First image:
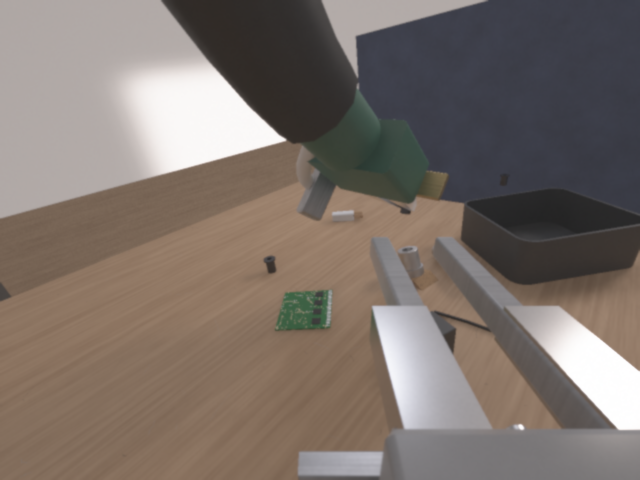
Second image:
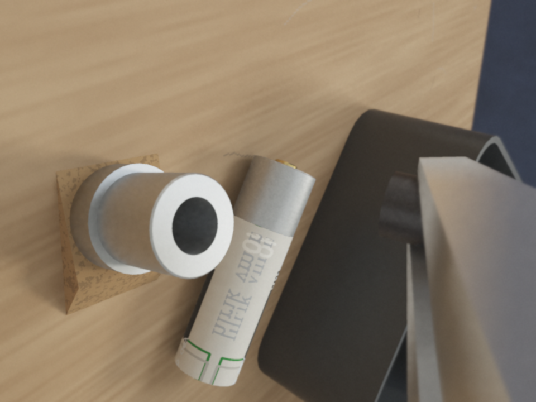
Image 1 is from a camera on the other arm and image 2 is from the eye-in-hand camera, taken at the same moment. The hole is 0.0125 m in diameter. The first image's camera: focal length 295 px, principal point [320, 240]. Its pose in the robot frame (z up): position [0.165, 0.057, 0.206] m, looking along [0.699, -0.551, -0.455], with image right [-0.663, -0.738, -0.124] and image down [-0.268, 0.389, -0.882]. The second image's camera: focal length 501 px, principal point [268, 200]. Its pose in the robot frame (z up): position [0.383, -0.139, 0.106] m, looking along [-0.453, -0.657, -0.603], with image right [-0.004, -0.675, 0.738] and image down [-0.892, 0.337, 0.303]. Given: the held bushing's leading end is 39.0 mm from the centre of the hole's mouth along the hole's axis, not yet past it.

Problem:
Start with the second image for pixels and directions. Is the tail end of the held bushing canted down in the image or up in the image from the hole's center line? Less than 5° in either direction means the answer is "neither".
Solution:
down
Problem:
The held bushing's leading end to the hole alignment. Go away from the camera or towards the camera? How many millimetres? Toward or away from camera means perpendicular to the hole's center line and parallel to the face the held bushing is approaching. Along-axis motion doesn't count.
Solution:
towards, 11 mm
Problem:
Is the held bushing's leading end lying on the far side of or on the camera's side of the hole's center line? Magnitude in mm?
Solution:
far side, 11 mm
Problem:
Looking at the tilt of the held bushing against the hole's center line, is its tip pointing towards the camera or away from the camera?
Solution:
towards
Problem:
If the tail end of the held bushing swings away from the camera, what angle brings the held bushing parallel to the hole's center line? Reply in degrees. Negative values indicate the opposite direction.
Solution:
-19
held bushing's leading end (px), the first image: [405, 213]
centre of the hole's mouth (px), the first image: [407, 249]
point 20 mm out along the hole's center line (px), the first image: [403, 232]
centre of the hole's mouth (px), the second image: [195, 225]
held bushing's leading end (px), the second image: [389, 203]
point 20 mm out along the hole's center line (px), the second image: [265, 234]
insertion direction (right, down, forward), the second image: [-0.73, -0.04, 0.68]
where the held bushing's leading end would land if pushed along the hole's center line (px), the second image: [234, 195]
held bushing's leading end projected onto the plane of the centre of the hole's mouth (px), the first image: [411, 245]
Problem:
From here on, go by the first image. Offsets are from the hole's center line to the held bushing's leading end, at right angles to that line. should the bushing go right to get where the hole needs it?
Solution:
no
